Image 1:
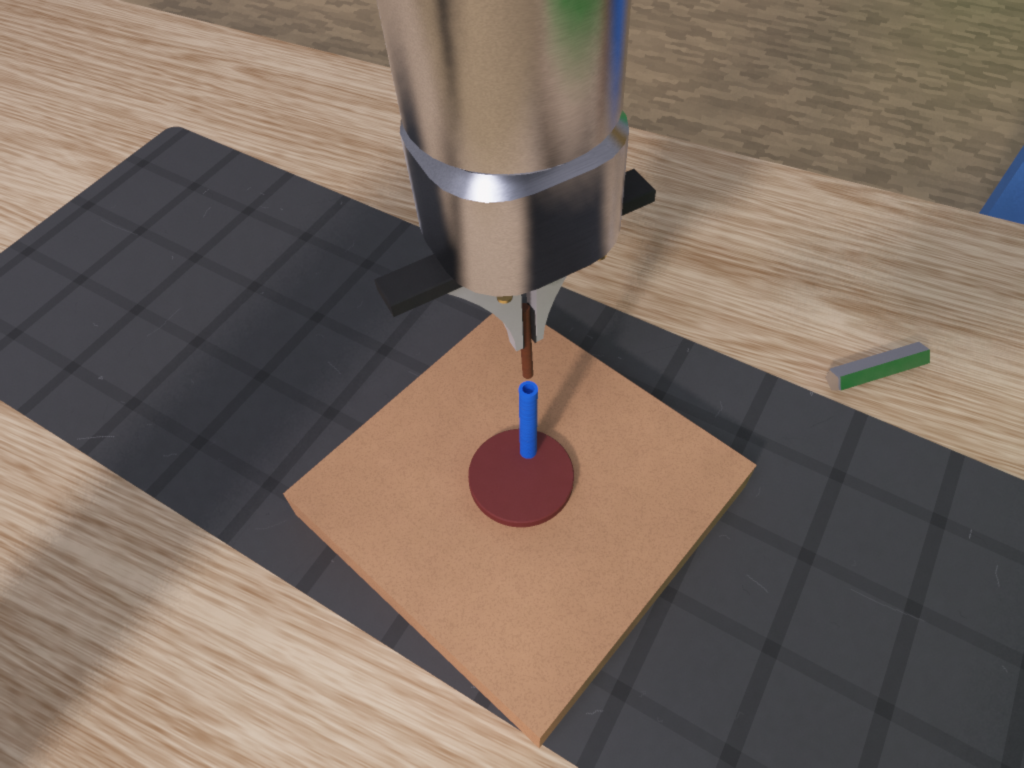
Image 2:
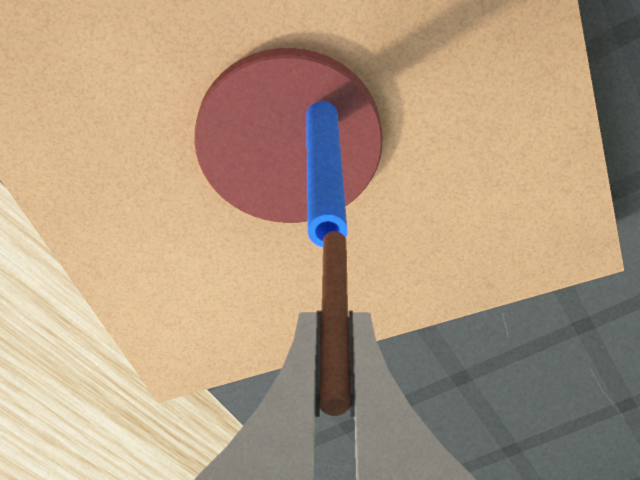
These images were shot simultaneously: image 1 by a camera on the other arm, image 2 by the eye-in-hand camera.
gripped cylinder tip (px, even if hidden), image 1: (528, 375)
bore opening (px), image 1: (528, 388)
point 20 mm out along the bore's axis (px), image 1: (528, 360)
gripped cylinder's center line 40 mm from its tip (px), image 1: (524, 313)
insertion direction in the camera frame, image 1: [0.02, 0.57, 0.82]
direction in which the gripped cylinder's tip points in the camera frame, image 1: [0.06, 0.56, 0.82]
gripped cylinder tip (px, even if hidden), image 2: (334, 239)
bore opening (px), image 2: (327, 231)
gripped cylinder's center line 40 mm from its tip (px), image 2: (334, 389)
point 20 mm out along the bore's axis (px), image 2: (330, 294)
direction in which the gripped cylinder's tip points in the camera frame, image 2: [0.00, -0.56, 0.83]
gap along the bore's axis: 6 mm
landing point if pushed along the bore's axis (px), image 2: (333, 221)
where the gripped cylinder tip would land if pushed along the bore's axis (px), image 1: (528, 383)
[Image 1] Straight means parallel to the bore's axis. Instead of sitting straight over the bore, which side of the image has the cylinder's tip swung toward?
Right
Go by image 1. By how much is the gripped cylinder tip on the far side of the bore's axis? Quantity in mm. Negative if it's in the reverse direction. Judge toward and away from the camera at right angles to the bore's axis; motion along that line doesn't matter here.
+3
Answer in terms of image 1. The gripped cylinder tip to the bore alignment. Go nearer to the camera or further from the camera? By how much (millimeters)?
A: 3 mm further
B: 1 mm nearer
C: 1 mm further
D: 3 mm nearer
D
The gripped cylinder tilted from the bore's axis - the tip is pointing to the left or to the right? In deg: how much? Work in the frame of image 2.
right, 1.9°
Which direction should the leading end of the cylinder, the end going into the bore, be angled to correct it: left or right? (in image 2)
left
